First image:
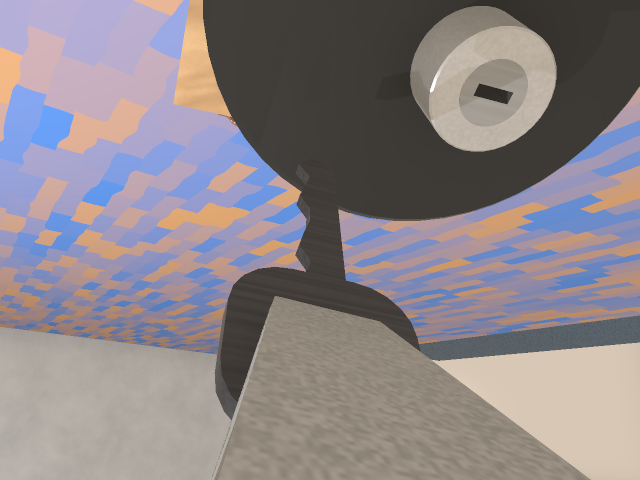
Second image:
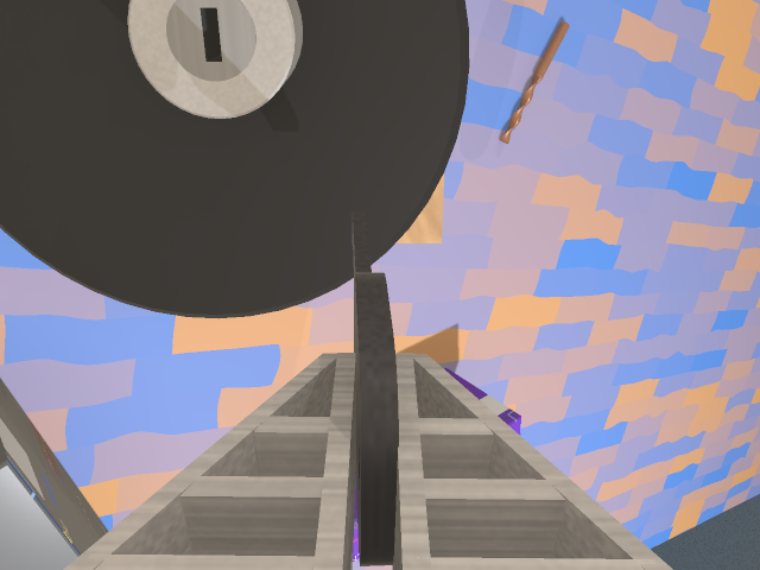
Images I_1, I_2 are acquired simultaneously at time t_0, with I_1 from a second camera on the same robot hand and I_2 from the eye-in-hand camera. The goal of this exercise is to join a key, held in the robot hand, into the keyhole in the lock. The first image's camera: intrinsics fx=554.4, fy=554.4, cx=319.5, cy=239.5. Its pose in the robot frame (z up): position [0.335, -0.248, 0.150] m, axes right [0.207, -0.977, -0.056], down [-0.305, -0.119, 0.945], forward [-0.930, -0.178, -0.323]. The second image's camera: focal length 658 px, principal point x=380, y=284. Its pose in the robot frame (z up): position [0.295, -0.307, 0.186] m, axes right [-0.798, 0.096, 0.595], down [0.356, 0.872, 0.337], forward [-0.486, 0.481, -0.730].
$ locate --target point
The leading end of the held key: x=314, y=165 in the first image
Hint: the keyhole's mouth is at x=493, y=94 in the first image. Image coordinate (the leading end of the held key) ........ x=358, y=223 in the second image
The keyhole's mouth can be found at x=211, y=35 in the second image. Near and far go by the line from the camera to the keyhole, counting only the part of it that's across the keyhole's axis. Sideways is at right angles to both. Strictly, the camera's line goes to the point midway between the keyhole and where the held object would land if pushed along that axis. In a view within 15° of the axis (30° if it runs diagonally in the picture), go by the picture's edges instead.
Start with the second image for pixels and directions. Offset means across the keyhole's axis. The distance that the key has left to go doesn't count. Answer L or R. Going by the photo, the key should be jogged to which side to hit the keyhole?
L

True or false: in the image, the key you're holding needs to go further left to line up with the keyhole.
True

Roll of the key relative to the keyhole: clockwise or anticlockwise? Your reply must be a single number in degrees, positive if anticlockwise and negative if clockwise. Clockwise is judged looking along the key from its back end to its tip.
-1

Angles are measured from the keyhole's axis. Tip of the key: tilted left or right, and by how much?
Left by 2°

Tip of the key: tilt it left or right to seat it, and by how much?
Right by 2°

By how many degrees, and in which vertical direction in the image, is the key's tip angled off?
5° up

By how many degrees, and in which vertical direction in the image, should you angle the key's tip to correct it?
5° down

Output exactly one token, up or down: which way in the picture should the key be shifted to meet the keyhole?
up
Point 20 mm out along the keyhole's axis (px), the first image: x=542, y=144
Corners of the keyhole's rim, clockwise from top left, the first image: x=479, y=83, x=513, y=92, x=507, y=104, x=473, y=95
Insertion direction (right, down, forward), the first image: [-0.14, -0.60, 0.79]
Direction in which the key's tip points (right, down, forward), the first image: [-0.04, -0.61, 0.79]
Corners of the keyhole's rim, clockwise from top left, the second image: x=200, y=7, x=216, y=7, x=222, y=61, x=206, y=61
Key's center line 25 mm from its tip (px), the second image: x=364, y=304
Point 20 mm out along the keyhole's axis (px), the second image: x=175, y=48
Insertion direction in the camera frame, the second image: [-0.02, -0.42, 0.91]
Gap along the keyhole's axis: 1.3 mm
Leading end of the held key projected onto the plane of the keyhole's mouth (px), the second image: x=358, y=220
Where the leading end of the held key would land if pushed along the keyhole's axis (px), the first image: x=313, y=161
